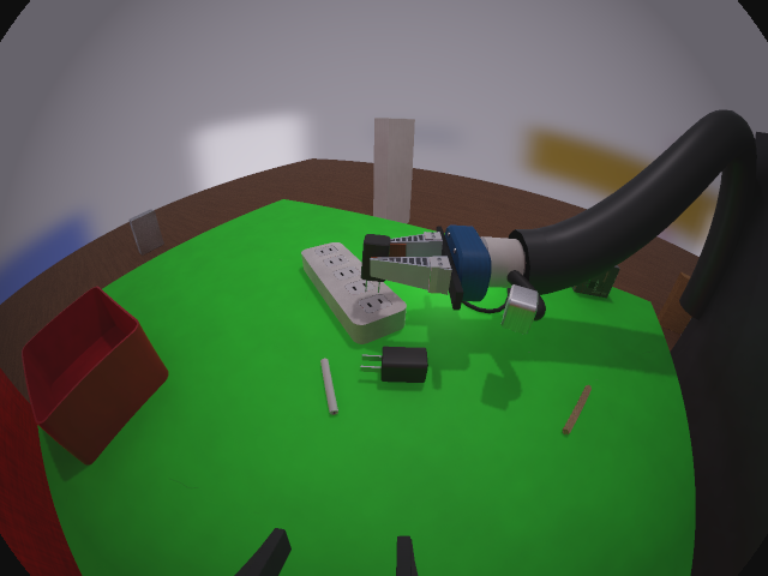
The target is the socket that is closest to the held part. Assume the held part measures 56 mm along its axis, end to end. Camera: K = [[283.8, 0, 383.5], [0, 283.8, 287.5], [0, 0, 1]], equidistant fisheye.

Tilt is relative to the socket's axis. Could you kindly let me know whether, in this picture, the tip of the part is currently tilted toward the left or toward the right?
The tip is tilted toward the left.

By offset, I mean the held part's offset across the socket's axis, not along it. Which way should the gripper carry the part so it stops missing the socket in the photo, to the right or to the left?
It should carry it to the right.

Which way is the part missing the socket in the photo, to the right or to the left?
It's missing it to the left.

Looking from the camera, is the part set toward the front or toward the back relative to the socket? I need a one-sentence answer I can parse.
It is set toward the back.

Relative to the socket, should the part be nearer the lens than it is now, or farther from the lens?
Nearer

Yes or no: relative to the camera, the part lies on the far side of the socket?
Yes

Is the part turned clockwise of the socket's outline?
Yes.
